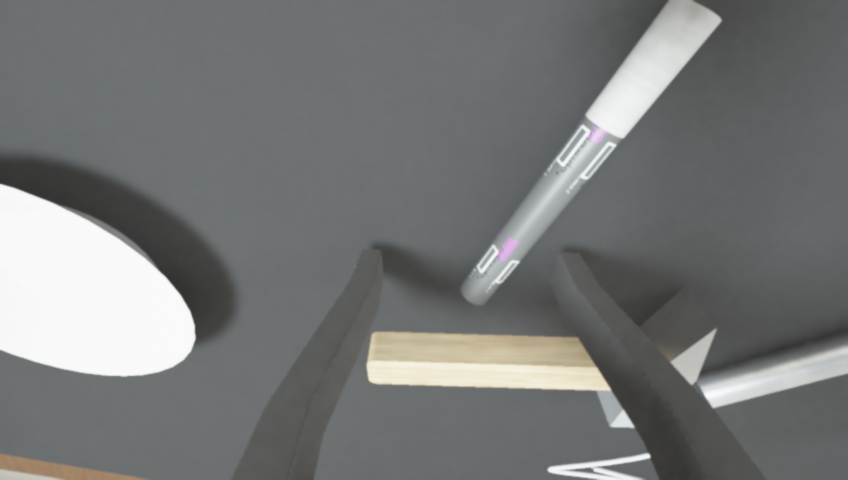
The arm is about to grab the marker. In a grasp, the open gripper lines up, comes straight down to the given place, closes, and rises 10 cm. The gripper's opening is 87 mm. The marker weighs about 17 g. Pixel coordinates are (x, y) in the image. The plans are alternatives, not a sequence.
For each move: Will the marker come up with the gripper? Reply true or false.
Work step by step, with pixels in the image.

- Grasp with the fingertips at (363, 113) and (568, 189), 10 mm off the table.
Way in: a finger hits the marker at (586, 175).
Answer: false

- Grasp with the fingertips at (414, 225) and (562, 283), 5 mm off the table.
Way in: clear.
The fingers overlap it by 11 mm from their tips.
Width at the pads: 15 mm
Once gripped, the pads press on it head-on.
Weight: about 17 g
Center of mass: (555, 188), 46 mm horizontally from the middle of where it's gripped
The pads can hold that.
Answer: true
